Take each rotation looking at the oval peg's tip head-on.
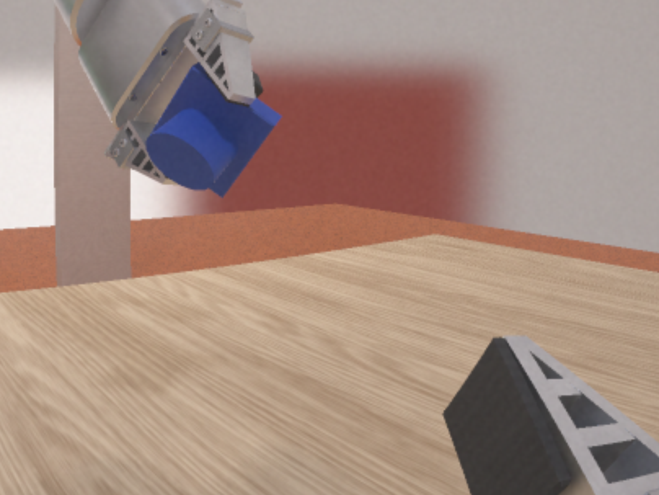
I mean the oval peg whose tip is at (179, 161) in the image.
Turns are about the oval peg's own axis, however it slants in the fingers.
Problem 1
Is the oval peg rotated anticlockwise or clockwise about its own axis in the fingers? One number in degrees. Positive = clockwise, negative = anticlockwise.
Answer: -4
